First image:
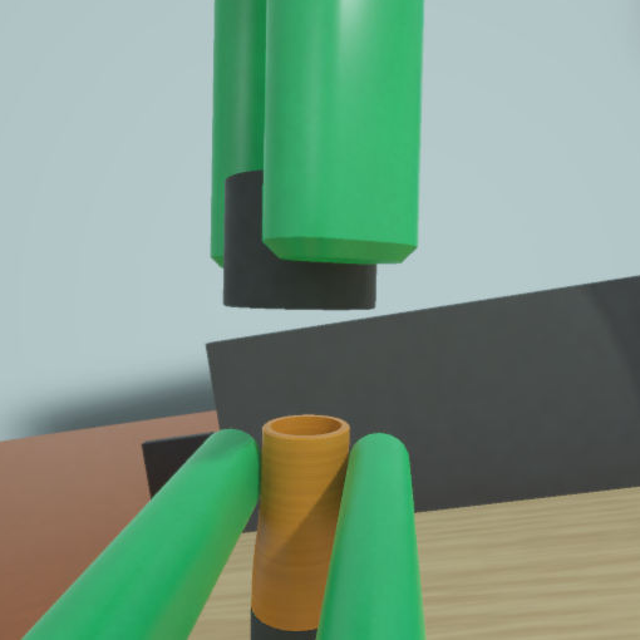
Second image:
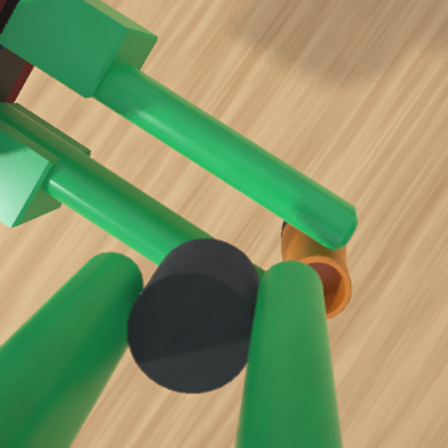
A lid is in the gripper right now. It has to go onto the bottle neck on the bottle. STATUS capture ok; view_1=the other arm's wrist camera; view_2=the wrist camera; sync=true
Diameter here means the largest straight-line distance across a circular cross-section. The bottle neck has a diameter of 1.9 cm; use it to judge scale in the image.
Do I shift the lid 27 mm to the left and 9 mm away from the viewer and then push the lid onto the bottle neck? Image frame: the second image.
Not yet. That move goes the wrong way. Move the lid 27 mm to the right and 9 mm away from the viewer. Then guide it straight on.
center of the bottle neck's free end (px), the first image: (306, 425)
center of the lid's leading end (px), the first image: (301, 307)
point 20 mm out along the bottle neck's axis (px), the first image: (308, 334)
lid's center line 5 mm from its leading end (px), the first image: (301, 276)
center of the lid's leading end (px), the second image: (207, 289)
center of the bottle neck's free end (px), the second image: (317, 289)
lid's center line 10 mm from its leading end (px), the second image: (199, 310)
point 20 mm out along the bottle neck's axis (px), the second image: (321, 326)
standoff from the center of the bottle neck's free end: 27 mm
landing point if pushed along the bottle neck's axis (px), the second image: (223, 246)
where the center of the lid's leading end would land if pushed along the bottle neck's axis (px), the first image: (297, 473)
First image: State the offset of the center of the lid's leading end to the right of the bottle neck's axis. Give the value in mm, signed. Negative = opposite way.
-1
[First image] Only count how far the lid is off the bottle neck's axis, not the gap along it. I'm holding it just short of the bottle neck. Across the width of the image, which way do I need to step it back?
To the right.
